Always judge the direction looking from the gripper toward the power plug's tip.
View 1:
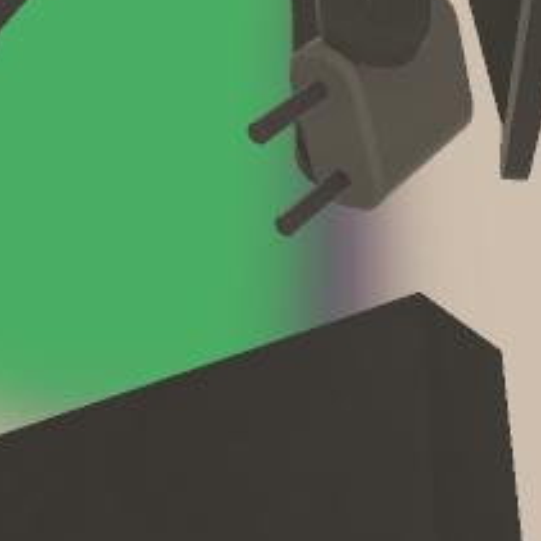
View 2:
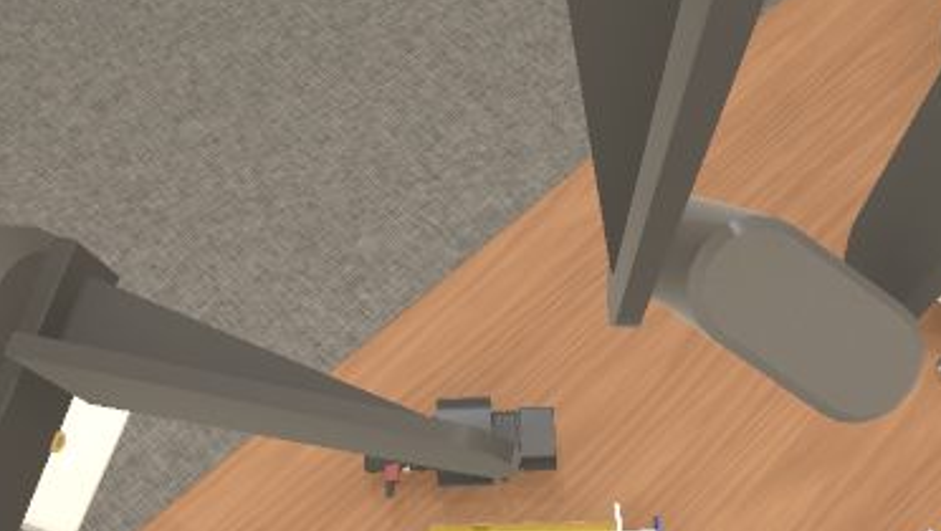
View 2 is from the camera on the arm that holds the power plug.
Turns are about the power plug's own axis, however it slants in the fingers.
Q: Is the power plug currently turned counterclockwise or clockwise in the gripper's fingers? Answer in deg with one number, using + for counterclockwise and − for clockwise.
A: -31
